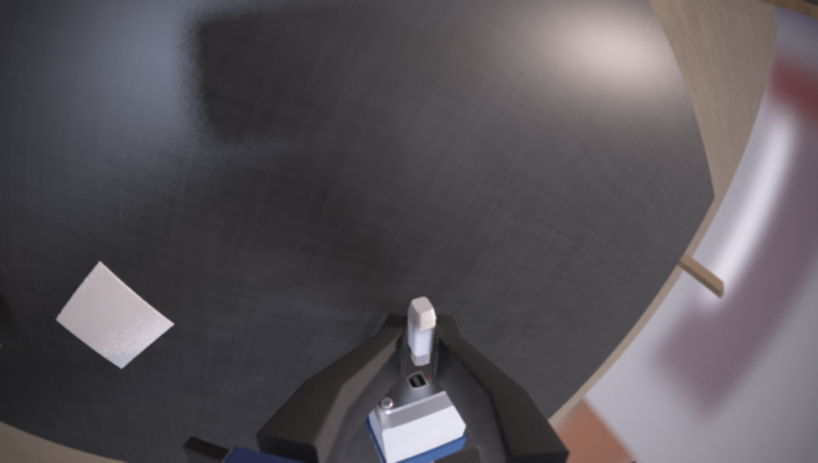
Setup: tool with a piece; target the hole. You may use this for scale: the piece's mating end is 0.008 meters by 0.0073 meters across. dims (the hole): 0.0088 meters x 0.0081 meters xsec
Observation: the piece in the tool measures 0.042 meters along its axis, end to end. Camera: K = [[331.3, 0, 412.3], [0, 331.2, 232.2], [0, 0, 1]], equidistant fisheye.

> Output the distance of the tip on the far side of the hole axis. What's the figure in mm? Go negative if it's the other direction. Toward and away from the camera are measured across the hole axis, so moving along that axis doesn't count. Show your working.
Tip at (419, 359), hole at (416, 380)
Gap along the axis ≈ 9.7 mm
Pushed straight in, it lands at (419, 369)
Its miss has a component of 11.2 px away from the camera
Scale that way ≈ 1.51 px/mm
Offset = 11.2 / 1.51 = 7.4 mm
So: 7.4
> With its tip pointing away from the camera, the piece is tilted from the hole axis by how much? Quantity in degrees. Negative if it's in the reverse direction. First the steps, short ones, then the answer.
Tip at (419, 359)
30 mm back along its center line: (421, 323)
If it were straight, that would be at (421, 322)
The difference has a component of 0.8 px towards the camera
At about 1.58 px/mm, that's 0.8 / 1.58 = 0.5 mm
Its tail end leans asin(0.5 / 30) = 1° that way, so its tip points away from the camera
So: 1
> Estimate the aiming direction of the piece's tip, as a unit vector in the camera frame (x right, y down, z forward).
[-0.01, 0.84, 0.55]
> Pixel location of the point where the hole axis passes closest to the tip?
(417, 371)
